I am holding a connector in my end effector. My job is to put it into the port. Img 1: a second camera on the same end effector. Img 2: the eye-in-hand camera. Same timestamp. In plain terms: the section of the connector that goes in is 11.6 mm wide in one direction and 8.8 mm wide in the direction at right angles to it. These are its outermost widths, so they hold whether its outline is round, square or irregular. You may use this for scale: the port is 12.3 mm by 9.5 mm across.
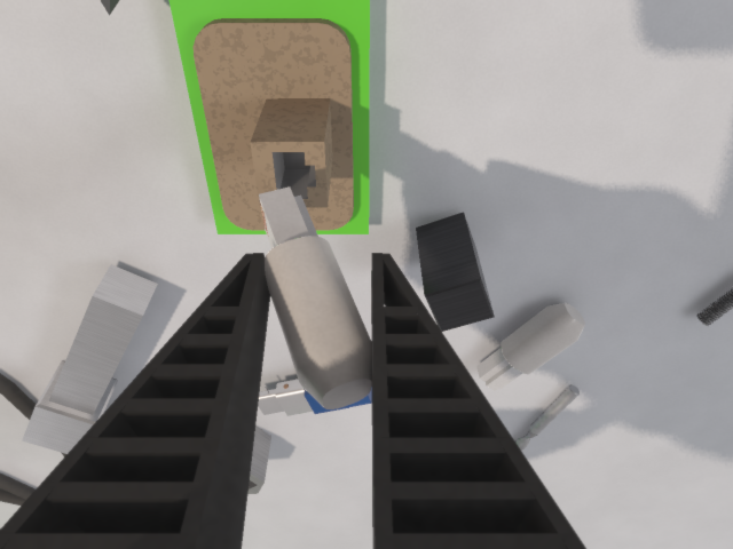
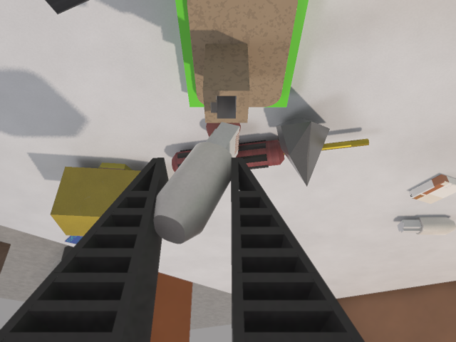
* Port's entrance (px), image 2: (226, 107)
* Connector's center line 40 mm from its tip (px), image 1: (337, 369)
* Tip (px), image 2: (230, 137)
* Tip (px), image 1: (276, 208)

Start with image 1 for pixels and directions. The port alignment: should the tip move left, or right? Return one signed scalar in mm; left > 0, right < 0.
-1.4

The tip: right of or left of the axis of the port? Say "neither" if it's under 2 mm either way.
neither
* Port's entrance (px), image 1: (290, 176)
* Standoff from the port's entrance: 14.2 mm
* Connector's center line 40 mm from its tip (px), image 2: (178, 216)
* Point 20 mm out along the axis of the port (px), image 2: (226, 150)
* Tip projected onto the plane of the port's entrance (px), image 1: (284, 176)
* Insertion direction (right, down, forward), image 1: [0.00, -0.63, 0.78]

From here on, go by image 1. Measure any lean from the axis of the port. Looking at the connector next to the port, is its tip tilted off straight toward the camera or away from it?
Its tip is tilted off toward the camera.

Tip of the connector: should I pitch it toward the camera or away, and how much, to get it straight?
Away, 10°
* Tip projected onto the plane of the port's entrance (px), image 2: (230, 107)

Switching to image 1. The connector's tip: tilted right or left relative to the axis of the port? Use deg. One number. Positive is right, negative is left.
-25
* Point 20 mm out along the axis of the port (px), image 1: (280, 223)

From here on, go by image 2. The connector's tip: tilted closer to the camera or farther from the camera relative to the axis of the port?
Farther

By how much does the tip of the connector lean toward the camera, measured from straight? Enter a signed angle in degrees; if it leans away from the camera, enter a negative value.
-17°
